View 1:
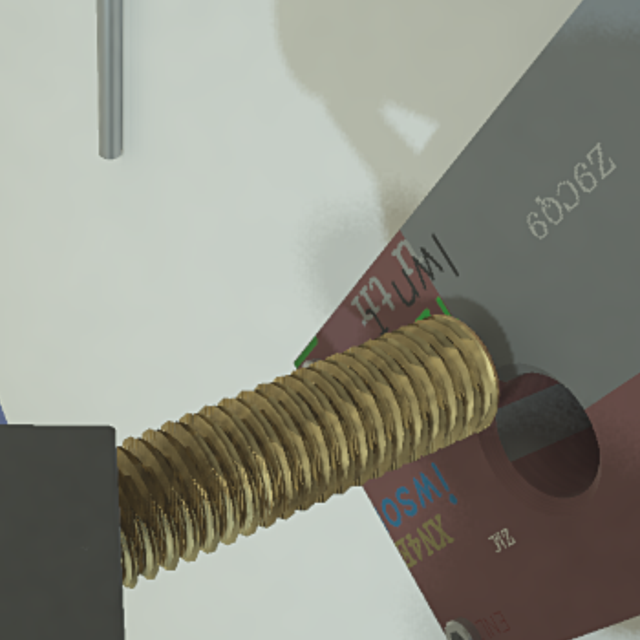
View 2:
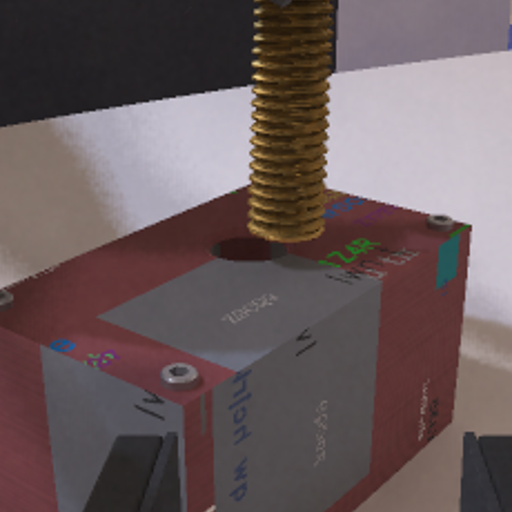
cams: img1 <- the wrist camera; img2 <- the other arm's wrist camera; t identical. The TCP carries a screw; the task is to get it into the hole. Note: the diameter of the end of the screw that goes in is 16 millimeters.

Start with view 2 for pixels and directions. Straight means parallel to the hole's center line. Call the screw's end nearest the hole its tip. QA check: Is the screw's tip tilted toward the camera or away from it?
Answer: The tip is tilted 2° toward the camera.

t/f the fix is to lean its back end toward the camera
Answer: true

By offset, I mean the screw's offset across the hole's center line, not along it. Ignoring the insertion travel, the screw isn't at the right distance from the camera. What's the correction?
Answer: Move it farther from the camera.

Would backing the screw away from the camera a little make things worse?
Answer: No

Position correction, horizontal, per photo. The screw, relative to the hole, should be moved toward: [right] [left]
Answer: Left

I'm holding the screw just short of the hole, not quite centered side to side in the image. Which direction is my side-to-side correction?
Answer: Leftward.
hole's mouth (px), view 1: (534, 440)
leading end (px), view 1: (456, 372)
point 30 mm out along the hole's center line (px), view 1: (336, 526)
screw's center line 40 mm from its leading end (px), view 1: (175, 492)
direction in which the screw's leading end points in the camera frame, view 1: [0.89, -0.36, 0.27]
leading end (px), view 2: (285, 230)
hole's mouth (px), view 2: (248, 243)
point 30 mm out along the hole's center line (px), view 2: (250, 107)
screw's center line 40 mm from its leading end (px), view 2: (292, 35)
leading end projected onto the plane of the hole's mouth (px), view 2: (285, 259)
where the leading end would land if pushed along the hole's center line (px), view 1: (496, 356)
